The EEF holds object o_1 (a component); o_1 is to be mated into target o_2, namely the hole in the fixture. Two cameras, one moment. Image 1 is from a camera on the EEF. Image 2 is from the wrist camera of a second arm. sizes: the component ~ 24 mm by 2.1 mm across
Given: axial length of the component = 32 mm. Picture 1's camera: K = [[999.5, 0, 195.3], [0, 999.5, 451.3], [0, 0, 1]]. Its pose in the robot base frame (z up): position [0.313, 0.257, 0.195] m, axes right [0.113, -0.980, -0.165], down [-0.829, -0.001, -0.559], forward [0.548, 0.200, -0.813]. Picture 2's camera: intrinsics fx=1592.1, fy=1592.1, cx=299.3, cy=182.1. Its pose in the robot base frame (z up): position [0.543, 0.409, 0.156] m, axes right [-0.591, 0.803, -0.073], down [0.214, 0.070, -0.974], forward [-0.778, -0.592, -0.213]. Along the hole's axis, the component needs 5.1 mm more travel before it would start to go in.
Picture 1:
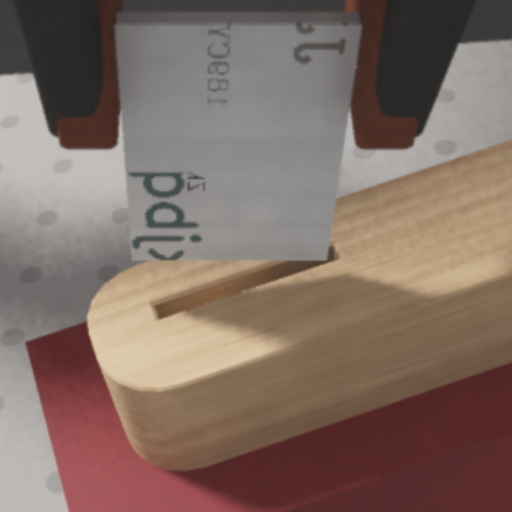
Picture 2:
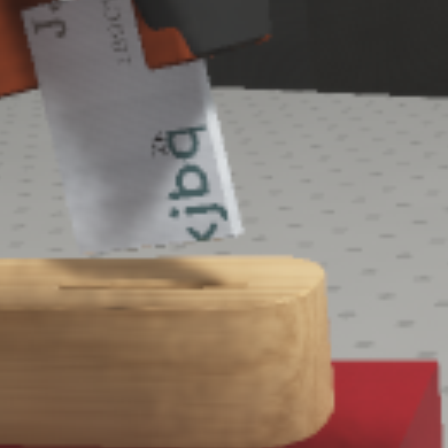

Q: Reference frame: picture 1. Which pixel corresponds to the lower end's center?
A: x=229, y=255

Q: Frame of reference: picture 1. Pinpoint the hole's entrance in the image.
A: x=246, y=279

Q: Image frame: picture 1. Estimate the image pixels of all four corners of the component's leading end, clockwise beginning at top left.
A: x=132, y=249, x=325, y=249, x=326, y=261, x=131, y=261

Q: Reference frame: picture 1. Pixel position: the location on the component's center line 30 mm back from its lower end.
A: x=237, y=35

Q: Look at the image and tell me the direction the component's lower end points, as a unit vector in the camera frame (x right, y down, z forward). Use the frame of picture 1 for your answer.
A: [0.00, 0.57, 0.83]

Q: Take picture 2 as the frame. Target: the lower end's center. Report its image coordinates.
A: x=159, y=245

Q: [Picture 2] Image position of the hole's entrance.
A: x=150, y=284

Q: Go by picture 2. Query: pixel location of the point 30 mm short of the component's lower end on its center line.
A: x=104, y=7

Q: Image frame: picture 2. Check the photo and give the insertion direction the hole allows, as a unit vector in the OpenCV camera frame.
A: [0.07, 0.97, 0.21]

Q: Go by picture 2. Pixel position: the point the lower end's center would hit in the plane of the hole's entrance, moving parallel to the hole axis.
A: x=163, y=284

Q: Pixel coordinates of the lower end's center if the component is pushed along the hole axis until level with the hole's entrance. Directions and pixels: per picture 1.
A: x=234, y=284

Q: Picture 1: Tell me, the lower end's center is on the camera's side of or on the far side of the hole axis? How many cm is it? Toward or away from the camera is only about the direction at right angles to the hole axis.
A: 0.0 cm

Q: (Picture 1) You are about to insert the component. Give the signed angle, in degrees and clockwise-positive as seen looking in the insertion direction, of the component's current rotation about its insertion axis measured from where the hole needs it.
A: +16°

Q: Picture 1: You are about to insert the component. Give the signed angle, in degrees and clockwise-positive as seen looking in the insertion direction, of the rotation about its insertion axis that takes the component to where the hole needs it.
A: -16°

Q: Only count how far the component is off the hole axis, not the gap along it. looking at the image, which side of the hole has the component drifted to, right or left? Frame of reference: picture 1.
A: left
